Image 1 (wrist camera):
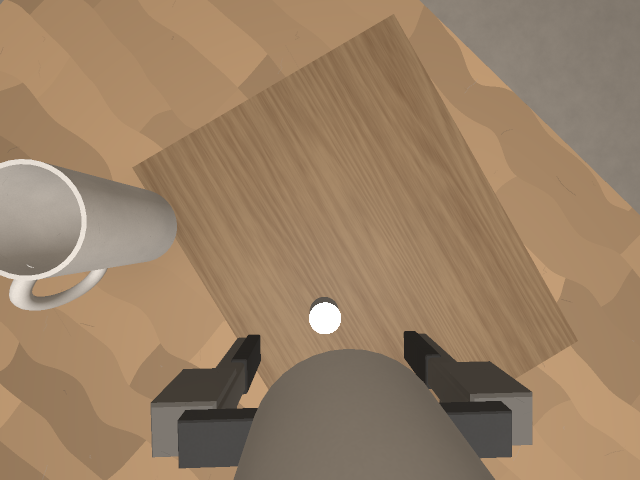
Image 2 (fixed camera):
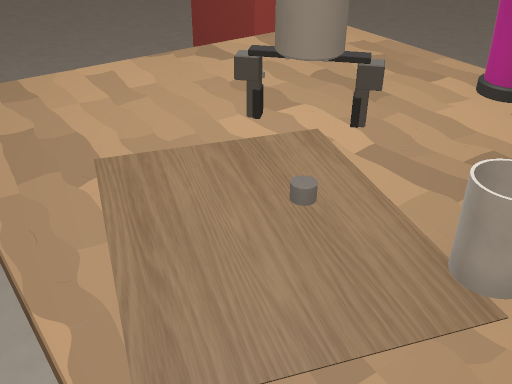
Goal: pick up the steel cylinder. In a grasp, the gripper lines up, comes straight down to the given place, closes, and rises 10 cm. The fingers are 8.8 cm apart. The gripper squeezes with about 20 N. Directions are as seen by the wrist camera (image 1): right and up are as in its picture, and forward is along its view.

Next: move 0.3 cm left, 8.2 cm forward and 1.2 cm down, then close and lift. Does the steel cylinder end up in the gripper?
Yes

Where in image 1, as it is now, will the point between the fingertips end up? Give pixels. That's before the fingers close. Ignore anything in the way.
(324, 322)

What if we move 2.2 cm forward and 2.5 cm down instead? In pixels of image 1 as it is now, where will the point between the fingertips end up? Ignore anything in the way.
(330, 367)

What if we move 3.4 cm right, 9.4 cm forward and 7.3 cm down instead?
(362, 378)

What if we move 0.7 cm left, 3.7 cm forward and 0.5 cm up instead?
(320, 319)

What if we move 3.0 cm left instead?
(283, 346)
